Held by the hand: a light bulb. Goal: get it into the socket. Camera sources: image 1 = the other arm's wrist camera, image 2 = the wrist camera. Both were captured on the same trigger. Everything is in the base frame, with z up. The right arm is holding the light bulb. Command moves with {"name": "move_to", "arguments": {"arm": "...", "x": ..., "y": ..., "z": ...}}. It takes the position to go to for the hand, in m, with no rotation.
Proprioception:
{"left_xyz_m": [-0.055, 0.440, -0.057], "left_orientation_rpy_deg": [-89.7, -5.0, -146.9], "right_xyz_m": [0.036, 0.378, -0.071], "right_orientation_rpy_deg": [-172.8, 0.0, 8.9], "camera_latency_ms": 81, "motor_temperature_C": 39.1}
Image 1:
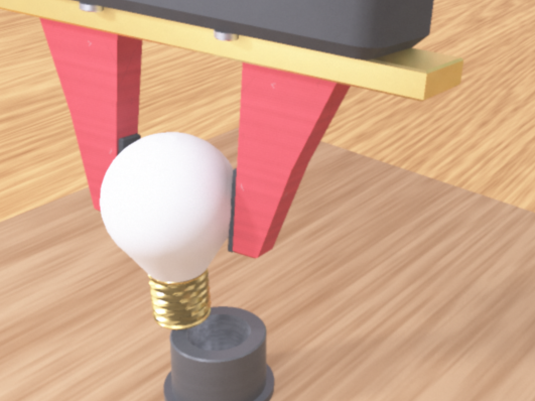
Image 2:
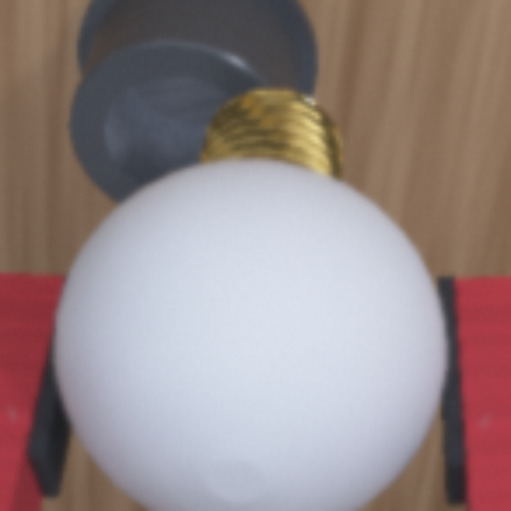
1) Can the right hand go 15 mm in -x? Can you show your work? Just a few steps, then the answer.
Now at [0.036, 0.378, -0.071]
Move by [-0.015, 0.000, 0.000]
x: 0.036 - 0.015 = 0.021
y: 0.378 + 0.000 = 0.378
z: -0.071 + 0.000 = -0.071
=> {"name": "move_to", "arguments": {"arm": "right", "x": 0.021, "y": 0.378, "z": -0.071}}

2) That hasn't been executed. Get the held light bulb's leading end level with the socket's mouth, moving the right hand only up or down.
{"name": "move_to", "arguments": {"arm": "right", "x": 0.036, "y": 0.378, "z": -0.073}}
